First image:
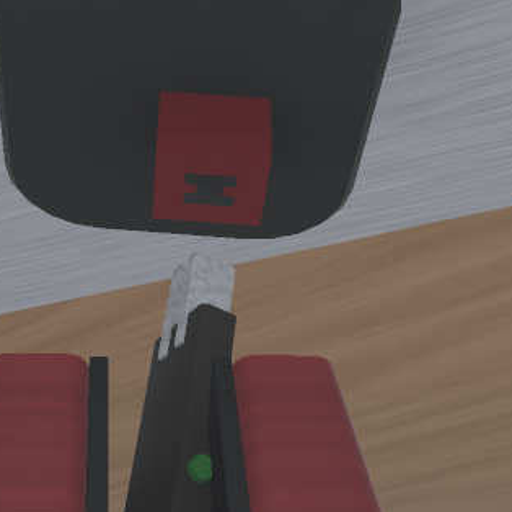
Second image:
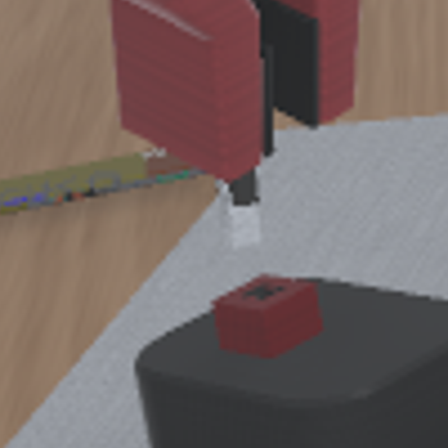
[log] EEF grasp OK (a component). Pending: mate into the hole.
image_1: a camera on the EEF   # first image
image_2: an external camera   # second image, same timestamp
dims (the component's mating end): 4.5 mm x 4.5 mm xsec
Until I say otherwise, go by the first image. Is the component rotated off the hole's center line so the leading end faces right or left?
right
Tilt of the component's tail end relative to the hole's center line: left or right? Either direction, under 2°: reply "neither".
left
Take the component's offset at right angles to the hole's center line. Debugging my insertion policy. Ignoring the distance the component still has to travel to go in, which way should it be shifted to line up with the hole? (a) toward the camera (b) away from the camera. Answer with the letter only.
a
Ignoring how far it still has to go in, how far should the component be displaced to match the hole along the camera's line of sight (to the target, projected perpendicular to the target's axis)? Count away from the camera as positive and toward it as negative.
-2.6 mm
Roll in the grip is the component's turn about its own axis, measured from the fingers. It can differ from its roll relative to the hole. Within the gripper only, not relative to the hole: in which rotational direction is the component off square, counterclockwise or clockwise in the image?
Clockwise
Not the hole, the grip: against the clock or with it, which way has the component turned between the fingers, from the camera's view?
with
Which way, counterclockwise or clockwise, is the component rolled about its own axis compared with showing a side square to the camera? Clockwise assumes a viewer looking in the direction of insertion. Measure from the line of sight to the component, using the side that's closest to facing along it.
clockwise
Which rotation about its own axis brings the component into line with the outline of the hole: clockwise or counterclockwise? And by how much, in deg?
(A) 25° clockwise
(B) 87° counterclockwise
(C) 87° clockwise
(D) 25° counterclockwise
D
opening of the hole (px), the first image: [209, 190]
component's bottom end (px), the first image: [204, 268]
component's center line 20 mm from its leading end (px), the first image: [173, 464]
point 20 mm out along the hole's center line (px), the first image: [204, 372]
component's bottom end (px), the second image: [243, 242]
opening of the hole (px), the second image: [263, 291]
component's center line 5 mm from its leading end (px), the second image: [239, 210]
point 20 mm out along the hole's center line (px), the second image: [239, 167]
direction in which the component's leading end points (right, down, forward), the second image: [0.10, 0.99, 0.10]
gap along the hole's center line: 7.6 mm
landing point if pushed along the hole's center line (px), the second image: [252, 289]
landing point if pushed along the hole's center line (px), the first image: [206, 205]
